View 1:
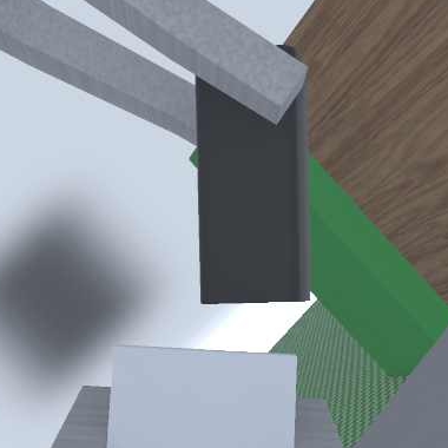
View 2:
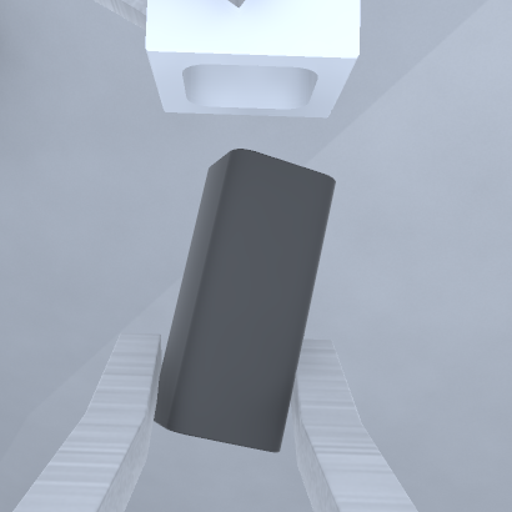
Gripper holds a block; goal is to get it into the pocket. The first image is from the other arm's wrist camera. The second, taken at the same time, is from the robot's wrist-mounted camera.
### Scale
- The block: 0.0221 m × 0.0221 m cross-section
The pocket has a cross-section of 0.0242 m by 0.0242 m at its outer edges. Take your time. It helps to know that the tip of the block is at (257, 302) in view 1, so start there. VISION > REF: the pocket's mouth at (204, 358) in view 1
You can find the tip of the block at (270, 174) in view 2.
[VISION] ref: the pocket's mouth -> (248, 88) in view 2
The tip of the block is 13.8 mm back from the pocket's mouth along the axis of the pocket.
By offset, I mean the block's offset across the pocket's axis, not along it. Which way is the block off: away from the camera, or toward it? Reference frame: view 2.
away

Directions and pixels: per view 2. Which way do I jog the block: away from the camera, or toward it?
toward

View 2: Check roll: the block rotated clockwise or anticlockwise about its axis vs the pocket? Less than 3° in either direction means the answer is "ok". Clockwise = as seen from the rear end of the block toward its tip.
clockwise

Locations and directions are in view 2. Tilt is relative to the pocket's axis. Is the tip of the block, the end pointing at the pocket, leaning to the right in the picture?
Yes
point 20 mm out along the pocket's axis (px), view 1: (209, 268)
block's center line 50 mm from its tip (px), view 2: (215, 421)
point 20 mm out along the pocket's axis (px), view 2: (245, 194)
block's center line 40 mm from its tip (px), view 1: (253, 124)
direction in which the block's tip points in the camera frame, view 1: [0.03, 1.00, 0.04]
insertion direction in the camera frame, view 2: [0.03, -1.00, 0.07]

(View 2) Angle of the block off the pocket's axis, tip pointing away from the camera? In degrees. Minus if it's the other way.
5

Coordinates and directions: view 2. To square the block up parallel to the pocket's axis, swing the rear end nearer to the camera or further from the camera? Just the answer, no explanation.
further

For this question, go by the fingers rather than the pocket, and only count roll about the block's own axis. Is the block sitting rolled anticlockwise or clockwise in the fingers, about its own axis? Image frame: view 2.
clockwise
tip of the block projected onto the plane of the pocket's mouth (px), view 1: (254, 363)
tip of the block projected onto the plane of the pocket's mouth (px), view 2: (272, 107)
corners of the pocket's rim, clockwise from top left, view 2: (180, 63), (321, 68), (306, 110), (188, 105)

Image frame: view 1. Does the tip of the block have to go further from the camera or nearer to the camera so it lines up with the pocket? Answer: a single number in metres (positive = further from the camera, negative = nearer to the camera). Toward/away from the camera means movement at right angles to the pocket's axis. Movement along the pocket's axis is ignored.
-0.0055
